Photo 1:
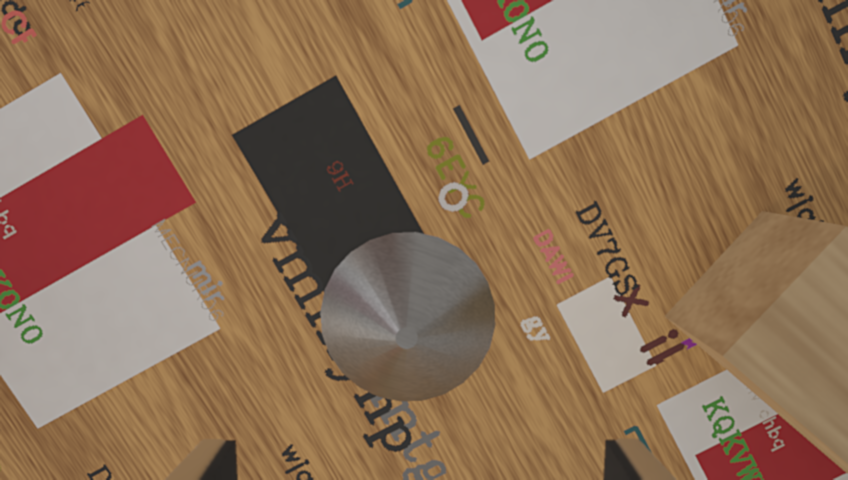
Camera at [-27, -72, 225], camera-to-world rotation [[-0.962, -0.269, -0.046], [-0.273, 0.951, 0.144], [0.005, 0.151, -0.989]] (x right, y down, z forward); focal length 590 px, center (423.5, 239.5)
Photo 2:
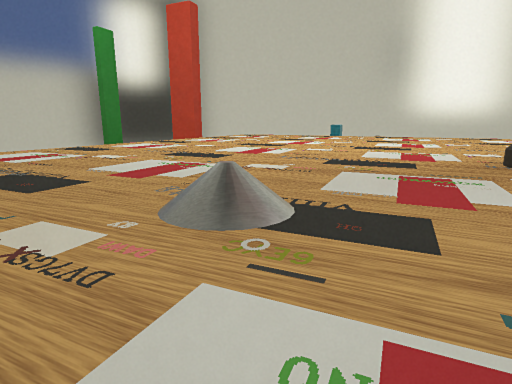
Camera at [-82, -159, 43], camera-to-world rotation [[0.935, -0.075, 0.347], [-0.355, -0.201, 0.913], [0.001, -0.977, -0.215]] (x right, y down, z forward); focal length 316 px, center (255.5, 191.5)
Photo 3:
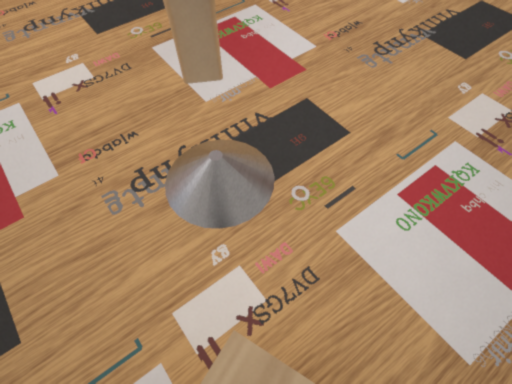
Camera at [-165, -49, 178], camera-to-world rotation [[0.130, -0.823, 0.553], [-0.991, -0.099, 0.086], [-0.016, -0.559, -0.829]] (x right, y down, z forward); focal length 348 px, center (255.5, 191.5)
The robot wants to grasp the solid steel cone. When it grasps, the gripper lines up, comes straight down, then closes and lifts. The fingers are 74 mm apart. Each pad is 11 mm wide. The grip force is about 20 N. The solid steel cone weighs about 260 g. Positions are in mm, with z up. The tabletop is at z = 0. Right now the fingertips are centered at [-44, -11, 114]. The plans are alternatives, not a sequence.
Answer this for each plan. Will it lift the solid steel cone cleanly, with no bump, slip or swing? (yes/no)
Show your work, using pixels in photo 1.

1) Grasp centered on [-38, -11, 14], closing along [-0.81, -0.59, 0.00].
Open fingertips: [310, 350] and [498, 283]
Their height above the table: 14 mm
Way in: clear.
The fingers overlap it by 10 mm from their tips.
They meet a corner or a slope.
That's too steep for friction to hold.
Answer: no

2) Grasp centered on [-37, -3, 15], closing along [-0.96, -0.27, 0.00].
Open fingertips: [295, 336] and [495, 335]
Their height above the table: 15 mm
Way in: clear.
The fingers overlap it by 9 mm from their tips.
They meet a corner or a slope.
That's too steep for friction to hold.
Answer: no
